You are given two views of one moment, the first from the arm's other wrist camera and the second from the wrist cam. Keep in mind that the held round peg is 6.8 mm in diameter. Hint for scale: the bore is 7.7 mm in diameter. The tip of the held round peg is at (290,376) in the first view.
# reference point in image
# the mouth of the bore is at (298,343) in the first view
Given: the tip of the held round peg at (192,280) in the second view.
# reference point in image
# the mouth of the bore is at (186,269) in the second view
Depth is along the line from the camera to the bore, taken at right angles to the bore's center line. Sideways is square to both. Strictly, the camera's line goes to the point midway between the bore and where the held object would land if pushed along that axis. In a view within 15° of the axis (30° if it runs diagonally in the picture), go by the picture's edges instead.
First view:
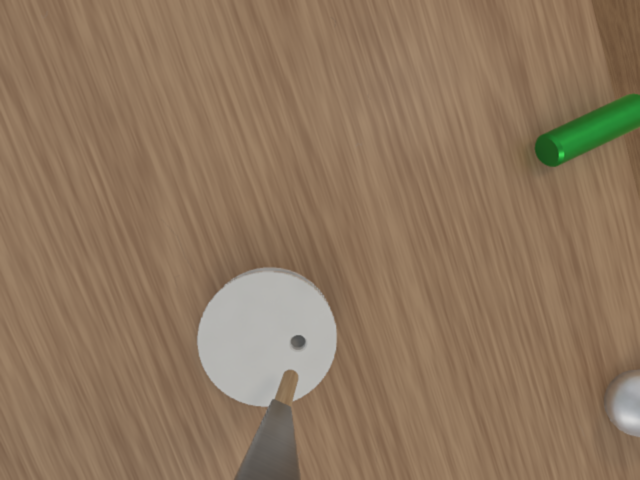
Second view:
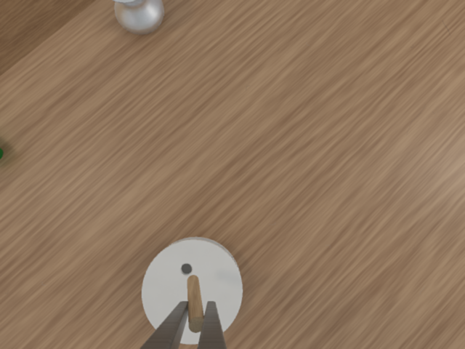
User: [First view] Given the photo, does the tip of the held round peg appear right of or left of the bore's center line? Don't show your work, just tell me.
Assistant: left
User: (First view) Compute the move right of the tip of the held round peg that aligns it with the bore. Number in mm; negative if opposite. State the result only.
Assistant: 3.6
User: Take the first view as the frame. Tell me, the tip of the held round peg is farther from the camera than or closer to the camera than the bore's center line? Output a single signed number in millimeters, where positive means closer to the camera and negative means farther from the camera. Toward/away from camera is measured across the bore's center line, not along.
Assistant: -6.3
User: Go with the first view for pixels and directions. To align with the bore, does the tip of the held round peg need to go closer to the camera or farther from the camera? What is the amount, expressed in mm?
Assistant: 6.3 mm closer
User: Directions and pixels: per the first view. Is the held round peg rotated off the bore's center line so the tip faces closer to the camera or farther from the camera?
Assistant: closer
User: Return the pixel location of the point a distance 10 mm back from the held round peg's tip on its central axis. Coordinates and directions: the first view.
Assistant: (286,391)
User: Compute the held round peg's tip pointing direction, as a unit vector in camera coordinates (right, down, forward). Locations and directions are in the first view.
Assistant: [0.09, -0.17, 0.98]
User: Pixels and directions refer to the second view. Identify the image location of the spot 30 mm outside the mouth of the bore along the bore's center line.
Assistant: (177,284)
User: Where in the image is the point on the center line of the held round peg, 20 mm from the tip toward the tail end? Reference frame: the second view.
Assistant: (194,297)
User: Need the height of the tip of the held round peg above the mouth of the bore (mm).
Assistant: 21.7
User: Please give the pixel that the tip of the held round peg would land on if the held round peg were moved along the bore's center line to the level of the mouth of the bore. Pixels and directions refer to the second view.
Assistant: (197,270)
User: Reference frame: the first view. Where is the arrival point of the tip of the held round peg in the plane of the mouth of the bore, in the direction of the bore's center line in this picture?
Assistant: (290,356)
